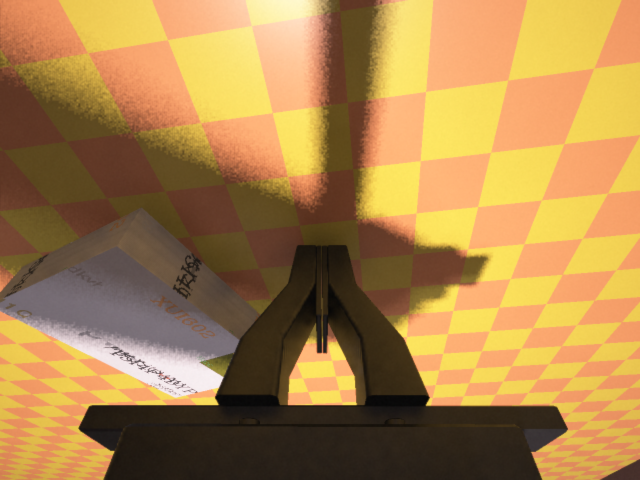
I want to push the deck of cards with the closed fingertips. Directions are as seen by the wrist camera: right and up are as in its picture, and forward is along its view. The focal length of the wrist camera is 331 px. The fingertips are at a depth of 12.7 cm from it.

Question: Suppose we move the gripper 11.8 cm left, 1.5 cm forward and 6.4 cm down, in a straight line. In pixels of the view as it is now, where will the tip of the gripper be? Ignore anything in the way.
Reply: [46, 411]

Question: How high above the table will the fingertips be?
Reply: 3.8 cm

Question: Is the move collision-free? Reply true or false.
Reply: false
